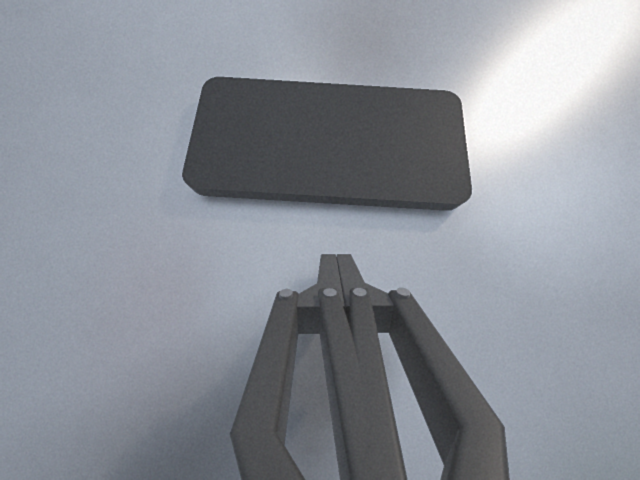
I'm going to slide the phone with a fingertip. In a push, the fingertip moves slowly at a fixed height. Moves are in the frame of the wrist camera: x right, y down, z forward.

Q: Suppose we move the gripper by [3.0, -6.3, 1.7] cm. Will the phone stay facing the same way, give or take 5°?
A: No.
